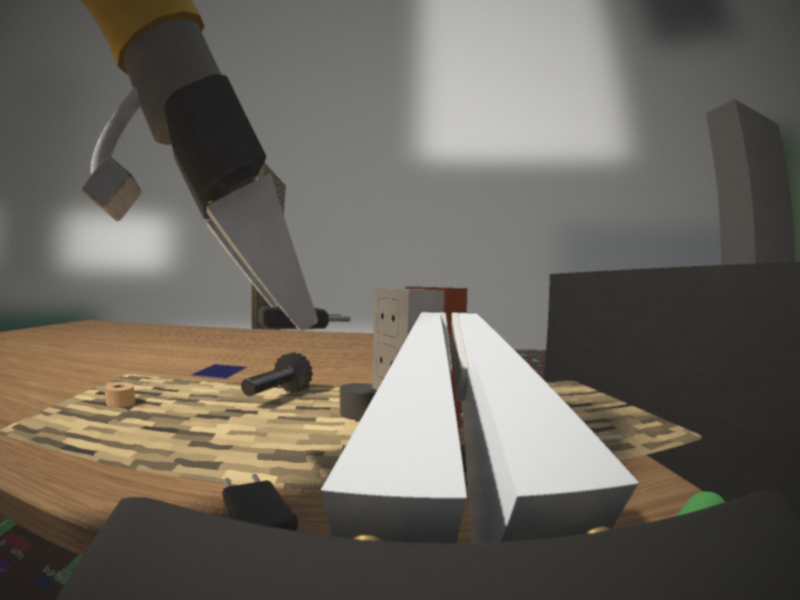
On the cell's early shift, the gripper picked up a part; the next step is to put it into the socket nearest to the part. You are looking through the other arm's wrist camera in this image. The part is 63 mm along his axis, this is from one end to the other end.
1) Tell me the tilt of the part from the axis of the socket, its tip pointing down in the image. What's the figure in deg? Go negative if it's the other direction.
0
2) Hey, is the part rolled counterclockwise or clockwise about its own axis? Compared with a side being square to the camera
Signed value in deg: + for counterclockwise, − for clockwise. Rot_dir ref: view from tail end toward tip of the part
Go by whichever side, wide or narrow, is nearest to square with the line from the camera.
-5
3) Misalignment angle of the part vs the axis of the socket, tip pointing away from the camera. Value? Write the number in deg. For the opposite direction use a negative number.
0
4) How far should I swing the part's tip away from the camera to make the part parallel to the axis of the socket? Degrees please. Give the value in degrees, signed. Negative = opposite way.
0
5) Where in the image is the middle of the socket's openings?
(387, 317)
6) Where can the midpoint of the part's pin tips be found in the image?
(345, 317)
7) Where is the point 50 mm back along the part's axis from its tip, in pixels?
(279, 317)
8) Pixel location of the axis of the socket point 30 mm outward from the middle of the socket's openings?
(352, 317)
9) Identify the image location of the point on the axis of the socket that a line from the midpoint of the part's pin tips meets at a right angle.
(345, 317)
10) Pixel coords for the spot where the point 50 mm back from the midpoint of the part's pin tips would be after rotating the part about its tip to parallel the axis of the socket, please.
(279, 318)
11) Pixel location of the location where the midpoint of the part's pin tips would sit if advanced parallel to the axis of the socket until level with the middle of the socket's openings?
(387, 317)
